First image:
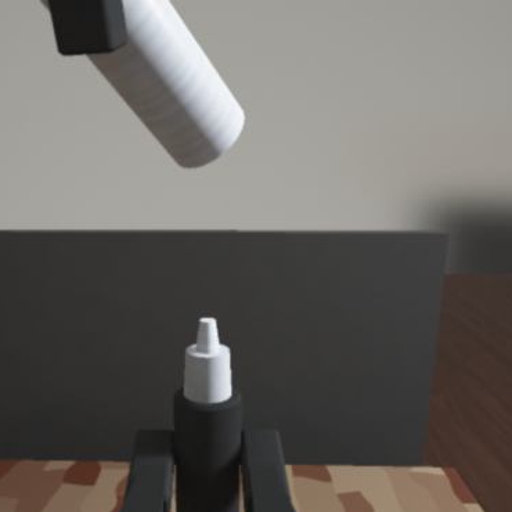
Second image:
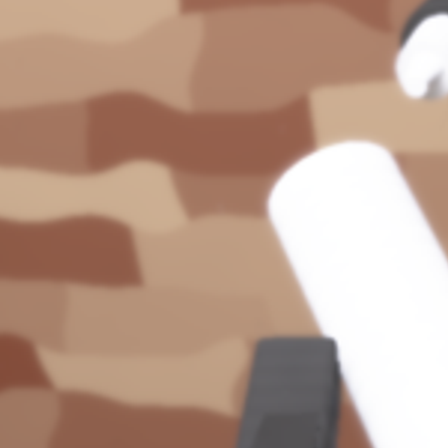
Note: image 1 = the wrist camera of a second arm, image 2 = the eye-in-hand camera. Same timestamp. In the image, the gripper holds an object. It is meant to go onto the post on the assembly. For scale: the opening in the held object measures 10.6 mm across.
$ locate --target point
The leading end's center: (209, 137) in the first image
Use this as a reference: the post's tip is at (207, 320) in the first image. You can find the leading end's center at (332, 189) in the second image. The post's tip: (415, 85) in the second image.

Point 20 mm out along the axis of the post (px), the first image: (207, 210)
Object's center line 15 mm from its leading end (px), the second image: (389, 303)
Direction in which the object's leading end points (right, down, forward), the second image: [-0.42, -0.72, 0.55]
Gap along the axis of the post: 32.2 mm
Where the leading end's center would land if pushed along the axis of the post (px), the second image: (417, 83)
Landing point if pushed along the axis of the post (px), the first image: (208, 320)

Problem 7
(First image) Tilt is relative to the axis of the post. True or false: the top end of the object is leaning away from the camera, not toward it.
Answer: False

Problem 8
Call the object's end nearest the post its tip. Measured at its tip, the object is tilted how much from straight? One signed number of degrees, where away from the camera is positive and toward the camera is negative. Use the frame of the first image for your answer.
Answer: +38.1°

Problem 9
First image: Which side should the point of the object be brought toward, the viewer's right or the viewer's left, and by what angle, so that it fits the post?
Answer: The viewer's left, 32.3°
